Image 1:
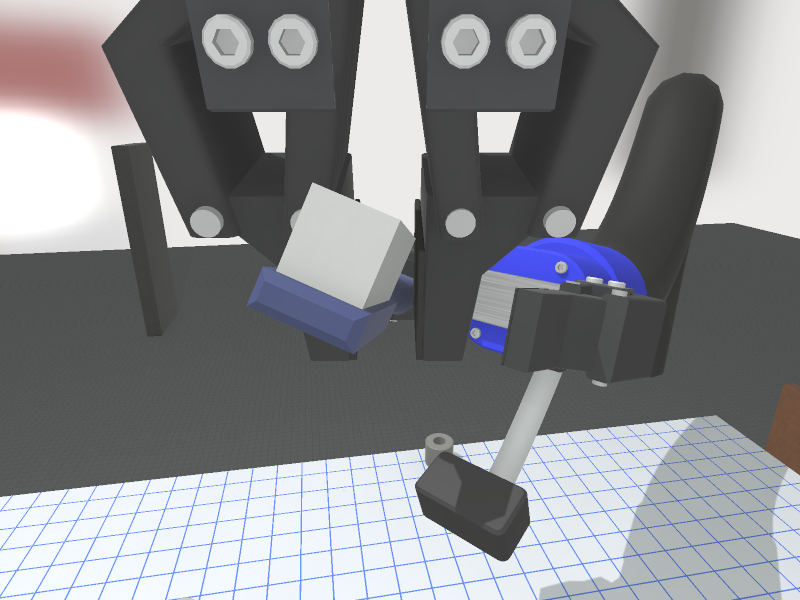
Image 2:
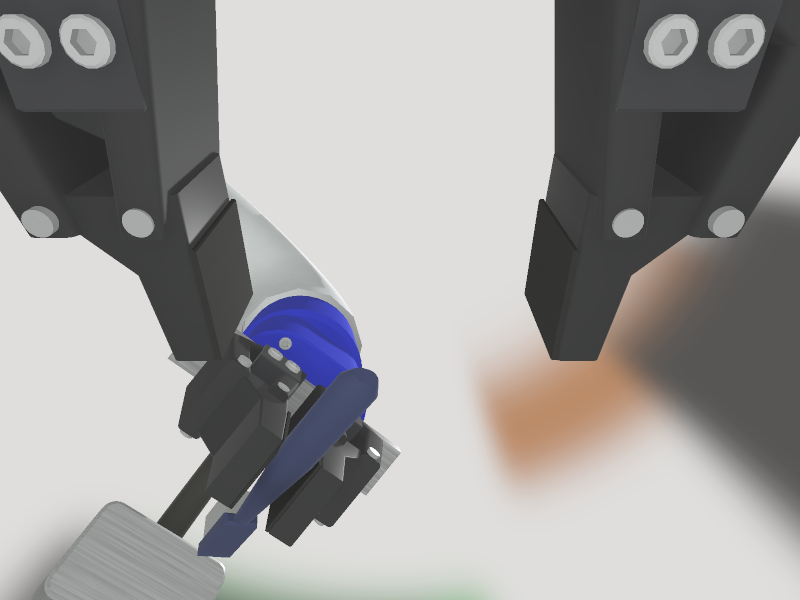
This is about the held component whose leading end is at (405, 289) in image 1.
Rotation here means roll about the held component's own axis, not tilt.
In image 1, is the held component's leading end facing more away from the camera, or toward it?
Away

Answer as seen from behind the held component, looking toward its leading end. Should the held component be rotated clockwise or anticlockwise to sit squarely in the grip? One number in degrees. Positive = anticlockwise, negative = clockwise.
24

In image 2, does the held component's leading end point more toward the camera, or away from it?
Toward
